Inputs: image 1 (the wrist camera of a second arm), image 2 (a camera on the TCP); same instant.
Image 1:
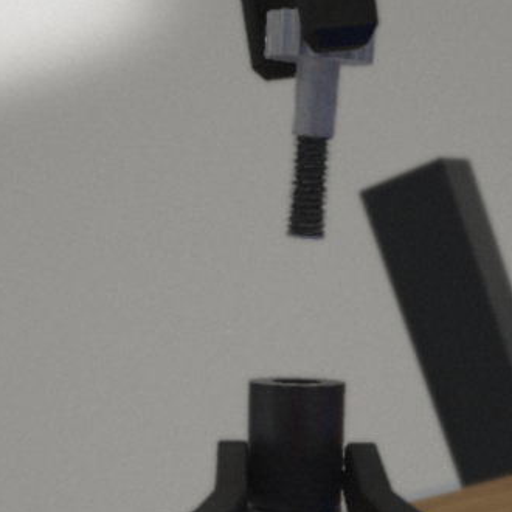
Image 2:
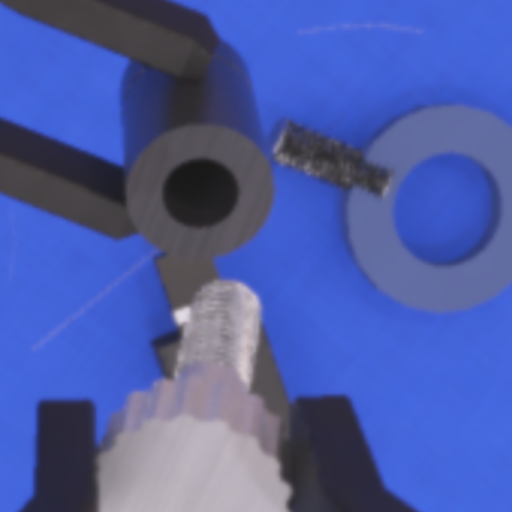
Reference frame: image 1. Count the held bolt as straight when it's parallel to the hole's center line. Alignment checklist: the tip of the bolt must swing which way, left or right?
right

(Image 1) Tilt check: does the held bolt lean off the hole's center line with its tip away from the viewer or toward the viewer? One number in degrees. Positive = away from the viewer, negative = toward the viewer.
+9

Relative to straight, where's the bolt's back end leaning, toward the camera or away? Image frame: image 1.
It's leaning toward the camera.

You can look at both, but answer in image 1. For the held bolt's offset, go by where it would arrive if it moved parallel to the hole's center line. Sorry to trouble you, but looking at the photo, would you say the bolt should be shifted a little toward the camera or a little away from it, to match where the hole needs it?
toward

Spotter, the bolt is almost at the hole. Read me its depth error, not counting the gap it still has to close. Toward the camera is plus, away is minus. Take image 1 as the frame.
-1.2 mm
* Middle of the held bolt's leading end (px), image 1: (304, 236)
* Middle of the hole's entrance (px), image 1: (296, 381)
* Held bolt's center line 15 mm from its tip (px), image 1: (313, 123)
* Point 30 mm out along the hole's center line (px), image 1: (302, 161)
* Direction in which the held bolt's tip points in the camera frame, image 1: [-0.07, 0.95, 0.29]
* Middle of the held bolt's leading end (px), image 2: (225, 309)
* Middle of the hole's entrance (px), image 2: (200, 193)
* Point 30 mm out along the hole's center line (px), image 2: (224, 361)
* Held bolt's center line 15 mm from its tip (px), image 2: (208, 403)
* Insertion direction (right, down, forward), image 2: [-0.03, -0.54, 0.84]
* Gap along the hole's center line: 20.0 mm
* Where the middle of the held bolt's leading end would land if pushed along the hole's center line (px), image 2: (209, 203)
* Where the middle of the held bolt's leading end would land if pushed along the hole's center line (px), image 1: (301, 380)
